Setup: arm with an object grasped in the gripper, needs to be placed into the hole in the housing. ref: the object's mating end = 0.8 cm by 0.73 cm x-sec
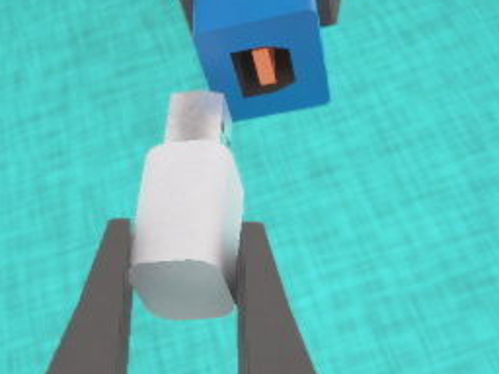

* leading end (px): (203, 109)
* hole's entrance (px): (264, 71)
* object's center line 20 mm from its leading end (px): (190, 220)
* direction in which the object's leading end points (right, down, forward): [0.09, -0.82, 0.56]
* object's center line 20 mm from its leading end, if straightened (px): (202, 219)
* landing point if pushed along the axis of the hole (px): (203, 94)
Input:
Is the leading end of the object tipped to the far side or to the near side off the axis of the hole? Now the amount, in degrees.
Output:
1° to the near side
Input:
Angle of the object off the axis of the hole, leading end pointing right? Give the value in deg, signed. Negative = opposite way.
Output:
5
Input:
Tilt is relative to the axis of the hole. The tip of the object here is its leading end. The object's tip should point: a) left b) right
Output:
a
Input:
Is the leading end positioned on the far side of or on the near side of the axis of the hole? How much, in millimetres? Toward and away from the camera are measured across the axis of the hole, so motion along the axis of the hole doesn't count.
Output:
4 mm to the far side
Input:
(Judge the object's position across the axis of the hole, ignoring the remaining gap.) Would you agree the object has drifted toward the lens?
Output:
No
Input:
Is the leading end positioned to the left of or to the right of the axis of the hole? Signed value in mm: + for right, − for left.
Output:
-9
